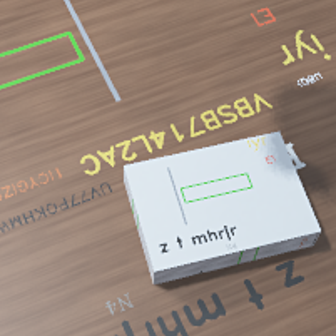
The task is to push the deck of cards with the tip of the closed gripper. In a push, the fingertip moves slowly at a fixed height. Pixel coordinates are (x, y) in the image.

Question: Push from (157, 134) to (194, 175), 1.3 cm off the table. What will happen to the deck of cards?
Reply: It slides along with almost no turn.
